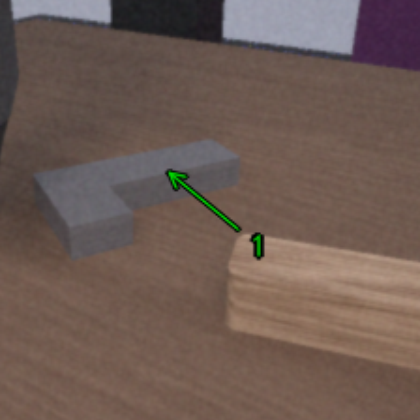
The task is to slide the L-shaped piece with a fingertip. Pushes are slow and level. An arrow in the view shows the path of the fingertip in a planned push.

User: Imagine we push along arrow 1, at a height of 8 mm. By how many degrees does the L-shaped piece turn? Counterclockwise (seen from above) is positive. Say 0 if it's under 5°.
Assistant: 21

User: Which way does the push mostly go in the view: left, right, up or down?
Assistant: left

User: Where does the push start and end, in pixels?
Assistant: From [238, 229] to [169, 172]
